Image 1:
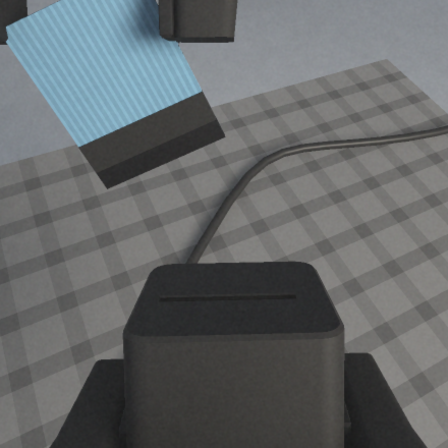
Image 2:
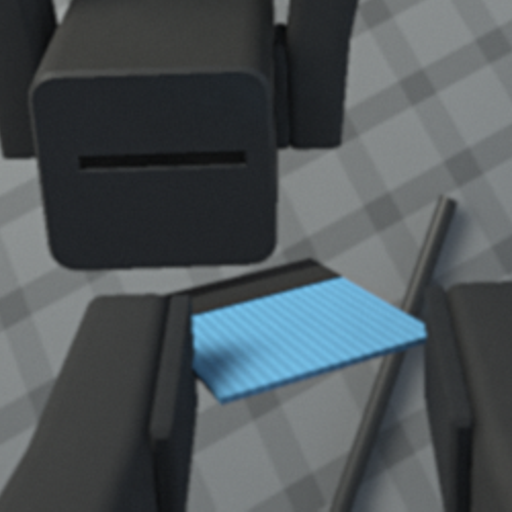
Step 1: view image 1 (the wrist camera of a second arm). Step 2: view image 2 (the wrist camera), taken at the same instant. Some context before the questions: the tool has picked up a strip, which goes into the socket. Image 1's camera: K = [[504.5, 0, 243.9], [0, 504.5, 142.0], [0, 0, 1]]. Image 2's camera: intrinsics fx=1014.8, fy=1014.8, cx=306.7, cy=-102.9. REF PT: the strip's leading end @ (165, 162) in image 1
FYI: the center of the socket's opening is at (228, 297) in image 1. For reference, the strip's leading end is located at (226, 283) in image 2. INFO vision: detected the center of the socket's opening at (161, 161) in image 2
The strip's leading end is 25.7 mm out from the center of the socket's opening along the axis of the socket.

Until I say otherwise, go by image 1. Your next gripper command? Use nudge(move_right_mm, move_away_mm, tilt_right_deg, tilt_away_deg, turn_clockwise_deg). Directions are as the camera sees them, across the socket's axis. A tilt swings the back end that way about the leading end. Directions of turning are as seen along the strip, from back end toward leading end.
nudge(11.2, -2.7, 25, 23, 0)
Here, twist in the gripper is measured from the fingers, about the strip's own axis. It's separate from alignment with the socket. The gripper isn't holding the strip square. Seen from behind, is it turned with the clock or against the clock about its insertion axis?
It's turned against the clock.
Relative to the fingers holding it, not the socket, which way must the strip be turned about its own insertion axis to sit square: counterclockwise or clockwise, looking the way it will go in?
Clockwise
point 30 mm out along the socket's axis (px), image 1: (225, 139)
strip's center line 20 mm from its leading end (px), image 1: (110, 70)
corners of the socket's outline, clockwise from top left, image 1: (160, 296), (295, 293), (297, 298), (158, 301)
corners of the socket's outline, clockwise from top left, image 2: (77, 157), (244, 151), (245, 165), (79, 170)
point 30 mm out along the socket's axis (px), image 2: (134, 297)
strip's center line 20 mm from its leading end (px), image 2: (284, 328)
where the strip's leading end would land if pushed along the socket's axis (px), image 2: (235, 169)
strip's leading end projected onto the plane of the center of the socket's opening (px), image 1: (169, 294)
